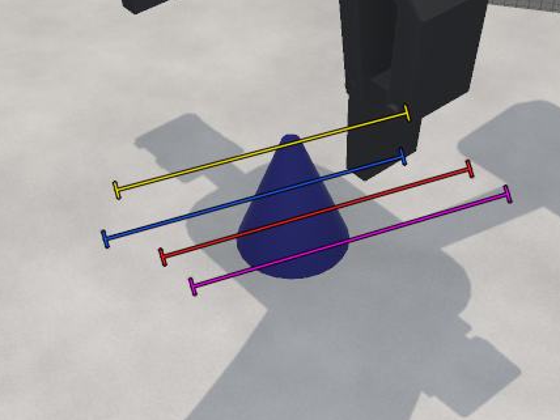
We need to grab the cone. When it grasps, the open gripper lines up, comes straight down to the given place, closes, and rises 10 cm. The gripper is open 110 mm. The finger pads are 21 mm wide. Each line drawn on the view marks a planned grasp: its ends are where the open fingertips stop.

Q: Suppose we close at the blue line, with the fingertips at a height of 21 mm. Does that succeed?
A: Yes
